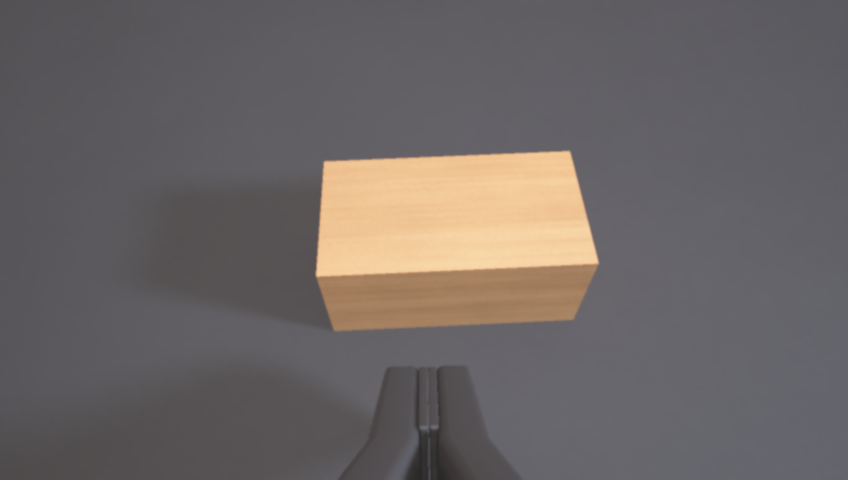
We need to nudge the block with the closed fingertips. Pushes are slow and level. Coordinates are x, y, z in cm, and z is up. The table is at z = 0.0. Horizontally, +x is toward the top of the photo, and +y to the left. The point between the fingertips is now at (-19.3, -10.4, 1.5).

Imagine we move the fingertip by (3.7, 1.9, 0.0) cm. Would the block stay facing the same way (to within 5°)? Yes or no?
No
